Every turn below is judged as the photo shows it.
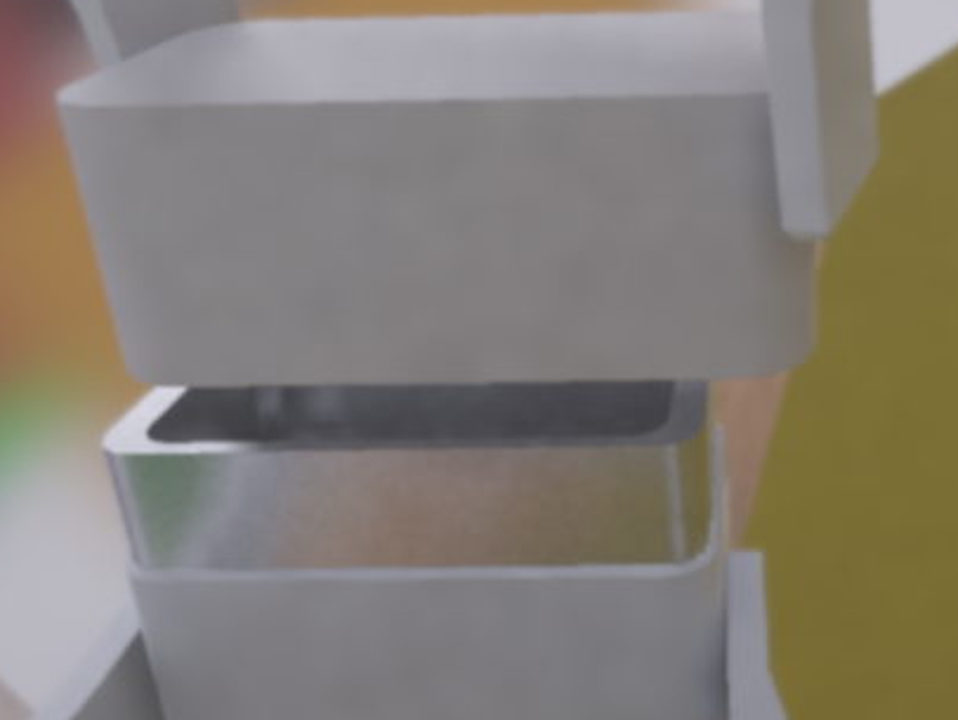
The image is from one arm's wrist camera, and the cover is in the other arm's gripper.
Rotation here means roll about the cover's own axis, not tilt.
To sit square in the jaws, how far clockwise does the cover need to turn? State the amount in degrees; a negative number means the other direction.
22
